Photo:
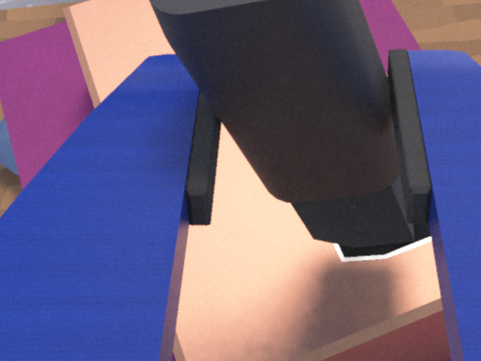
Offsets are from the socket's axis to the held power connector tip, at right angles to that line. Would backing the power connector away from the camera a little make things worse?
No
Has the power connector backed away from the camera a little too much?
No
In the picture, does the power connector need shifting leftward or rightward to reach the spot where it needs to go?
It needs shifting rightward.
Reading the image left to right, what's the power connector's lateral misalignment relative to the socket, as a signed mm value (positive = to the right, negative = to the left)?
-2.1 mm
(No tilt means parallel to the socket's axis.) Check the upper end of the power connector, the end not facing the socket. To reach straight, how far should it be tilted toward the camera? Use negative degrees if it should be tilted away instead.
-5°
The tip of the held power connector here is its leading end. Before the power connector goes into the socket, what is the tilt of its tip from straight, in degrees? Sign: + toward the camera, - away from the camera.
-5°
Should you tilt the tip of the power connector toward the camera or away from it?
toward
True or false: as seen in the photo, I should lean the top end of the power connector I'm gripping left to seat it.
False
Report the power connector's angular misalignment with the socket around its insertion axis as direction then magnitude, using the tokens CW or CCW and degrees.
CW 22
